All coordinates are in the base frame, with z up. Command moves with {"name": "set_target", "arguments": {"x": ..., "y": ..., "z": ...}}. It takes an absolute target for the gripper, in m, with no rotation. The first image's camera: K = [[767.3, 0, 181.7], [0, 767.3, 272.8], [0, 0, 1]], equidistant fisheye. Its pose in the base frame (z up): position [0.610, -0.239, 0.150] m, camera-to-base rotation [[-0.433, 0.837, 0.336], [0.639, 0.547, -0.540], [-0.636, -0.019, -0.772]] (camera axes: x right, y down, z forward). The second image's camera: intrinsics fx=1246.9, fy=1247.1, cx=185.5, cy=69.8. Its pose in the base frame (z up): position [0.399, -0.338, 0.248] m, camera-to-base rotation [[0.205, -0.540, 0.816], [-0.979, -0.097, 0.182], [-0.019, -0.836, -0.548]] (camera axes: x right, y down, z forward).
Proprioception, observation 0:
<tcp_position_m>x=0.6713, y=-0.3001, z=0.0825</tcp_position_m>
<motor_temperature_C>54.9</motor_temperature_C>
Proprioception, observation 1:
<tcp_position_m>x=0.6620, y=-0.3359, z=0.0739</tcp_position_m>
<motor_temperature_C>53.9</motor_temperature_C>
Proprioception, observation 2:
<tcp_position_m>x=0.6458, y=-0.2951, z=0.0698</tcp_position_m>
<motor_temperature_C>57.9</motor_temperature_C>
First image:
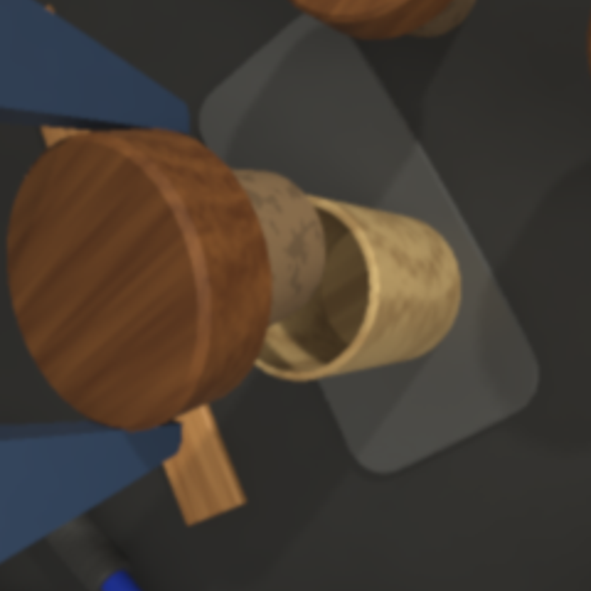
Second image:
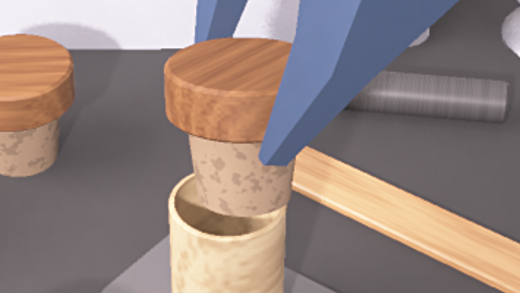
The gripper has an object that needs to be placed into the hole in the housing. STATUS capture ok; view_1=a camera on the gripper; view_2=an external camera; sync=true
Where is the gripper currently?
x=0.6458, y=-0.2951, z=0.0698
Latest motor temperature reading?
57.9 C
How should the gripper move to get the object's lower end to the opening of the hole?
{"name": "set_target", "arguments": {"x": 0.6504, "y": -0.2900, "z": 0.0631}}
